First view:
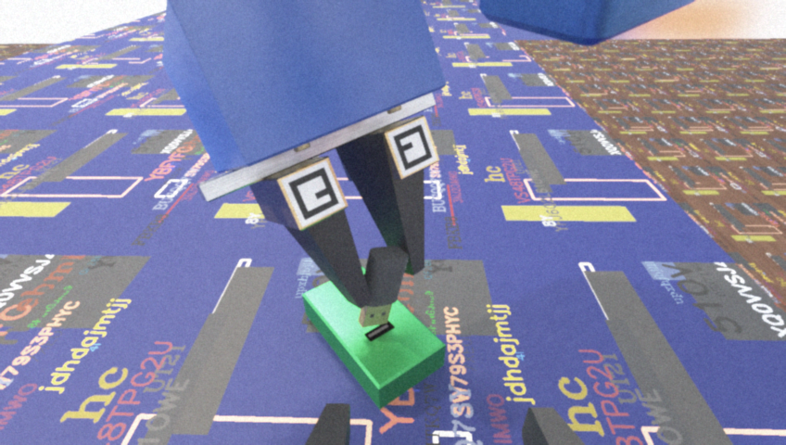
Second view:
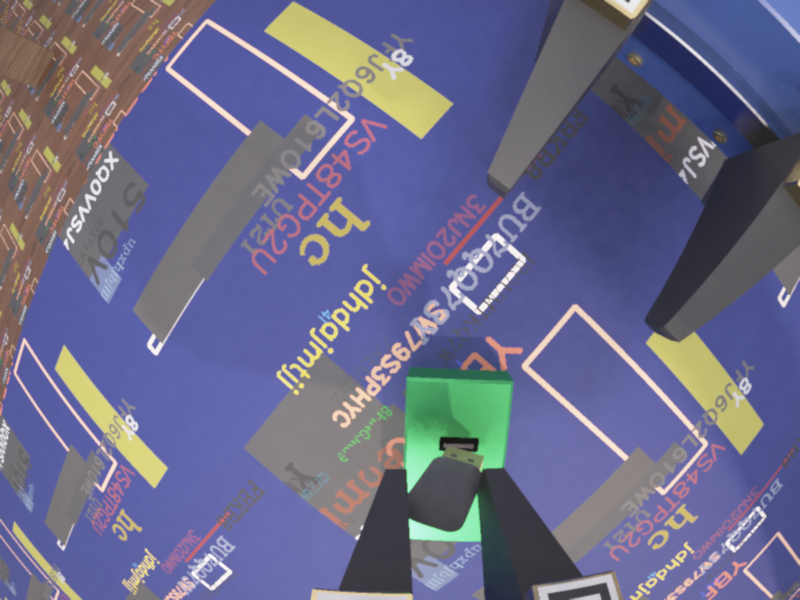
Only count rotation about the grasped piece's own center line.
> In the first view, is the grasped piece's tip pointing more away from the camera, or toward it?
away
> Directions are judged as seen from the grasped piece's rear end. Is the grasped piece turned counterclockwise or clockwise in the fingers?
clockwise
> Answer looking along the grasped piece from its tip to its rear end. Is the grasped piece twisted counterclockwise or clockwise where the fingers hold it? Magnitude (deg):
8° counterclockwise
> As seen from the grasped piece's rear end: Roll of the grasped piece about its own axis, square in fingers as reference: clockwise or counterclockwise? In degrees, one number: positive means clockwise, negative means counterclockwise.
8
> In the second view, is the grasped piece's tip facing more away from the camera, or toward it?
away
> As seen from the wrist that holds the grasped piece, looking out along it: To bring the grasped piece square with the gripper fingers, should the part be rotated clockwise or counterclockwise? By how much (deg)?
8° counterclockwise
